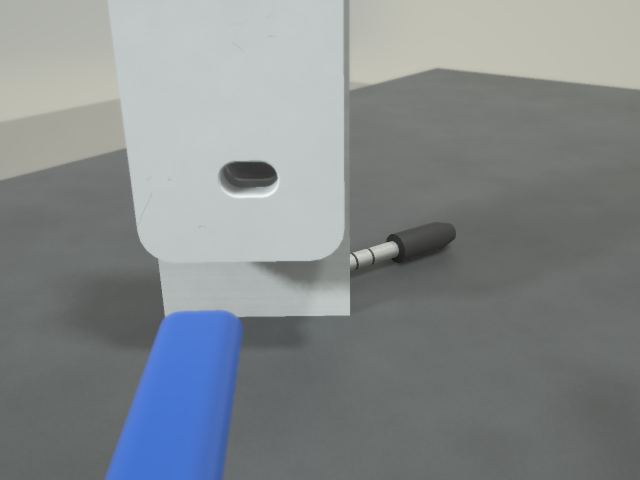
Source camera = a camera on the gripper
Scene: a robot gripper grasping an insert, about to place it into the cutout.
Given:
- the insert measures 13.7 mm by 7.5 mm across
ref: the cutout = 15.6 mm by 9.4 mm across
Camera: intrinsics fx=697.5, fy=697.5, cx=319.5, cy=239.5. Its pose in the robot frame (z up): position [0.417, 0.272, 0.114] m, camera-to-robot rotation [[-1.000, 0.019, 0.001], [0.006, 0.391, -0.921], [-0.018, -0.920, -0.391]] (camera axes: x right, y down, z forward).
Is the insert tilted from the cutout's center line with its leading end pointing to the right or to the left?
Left
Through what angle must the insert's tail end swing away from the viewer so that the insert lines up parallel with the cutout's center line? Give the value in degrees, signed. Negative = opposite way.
1
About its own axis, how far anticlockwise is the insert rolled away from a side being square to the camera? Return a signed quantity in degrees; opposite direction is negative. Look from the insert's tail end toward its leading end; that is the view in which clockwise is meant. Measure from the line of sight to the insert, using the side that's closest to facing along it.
17
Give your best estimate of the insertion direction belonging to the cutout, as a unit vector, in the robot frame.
[-0.01, -1.00, 0.00]
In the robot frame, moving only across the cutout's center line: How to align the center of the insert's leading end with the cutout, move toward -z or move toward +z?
+z
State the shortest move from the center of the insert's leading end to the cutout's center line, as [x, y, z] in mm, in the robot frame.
[0.0, 0.0, 0.8]
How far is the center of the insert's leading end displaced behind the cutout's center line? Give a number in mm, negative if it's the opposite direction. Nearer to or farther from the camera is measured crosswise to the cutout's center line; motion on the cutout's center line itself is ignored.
0.8
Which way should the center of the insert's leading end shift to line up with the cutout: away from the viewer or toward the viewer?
Toward
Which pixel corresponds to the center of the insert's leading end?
(201, 330)
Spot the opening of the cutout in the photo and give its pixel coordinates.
(248, 179)
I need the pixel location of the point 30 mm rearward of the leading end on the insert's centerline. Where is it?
(171, 451)
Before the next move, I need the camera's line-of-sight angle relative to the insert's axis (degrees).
31 deg
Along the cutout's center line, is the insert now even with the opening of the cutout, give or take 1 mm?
No
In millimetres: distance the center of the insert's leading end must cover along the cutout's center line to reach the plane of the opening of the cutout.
78.0 mm
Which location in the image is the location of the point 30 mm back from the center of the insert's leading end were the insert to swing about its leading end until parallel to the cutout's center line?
(162, 452)
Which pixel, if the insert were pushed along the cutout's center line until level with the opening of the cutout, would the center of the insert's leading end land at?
(248, 182)
